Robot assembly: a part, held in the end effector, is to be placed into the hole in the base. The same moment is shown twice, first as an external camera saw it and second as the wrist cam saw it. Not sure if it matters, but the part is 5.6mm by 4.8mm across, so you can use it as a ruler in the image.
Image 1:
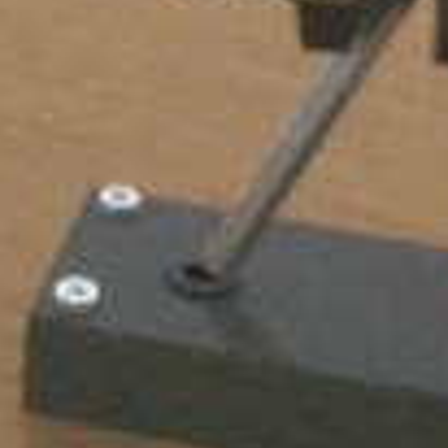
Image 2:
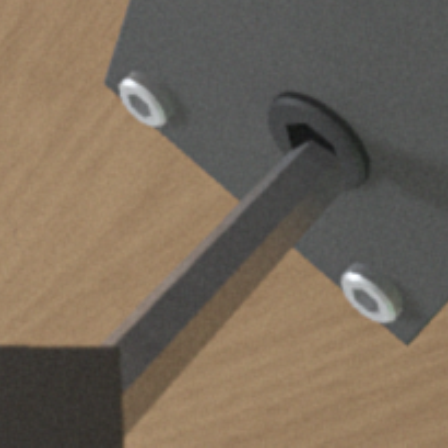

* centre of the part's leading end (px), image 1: [216, 267]
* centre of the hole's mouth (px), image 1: [202, 273]
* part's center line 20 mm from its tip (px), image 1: [288, 156]
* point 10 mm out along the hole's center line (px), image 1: [209, 208]
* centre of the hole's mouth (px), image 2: [312, 147]
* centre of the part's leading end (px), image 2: [318, 168]
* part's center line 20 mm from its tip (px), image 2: [208, 285]
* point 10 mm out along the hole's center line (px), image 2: [244, 224]
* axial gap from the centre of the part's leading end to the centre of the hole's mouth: 2.3 mm
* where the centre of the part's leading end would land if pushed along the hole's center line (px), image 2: [333, 150]
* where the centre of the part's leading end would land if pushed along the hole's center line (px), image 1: [214, 281]

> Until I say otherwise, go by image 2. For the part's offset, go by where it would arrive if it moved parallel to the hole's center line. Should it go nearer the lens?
No

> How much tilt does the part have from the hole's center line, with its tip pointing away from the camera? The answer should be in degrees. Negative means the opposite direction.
23.2

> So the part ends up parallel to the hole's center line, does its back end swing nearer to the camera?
no
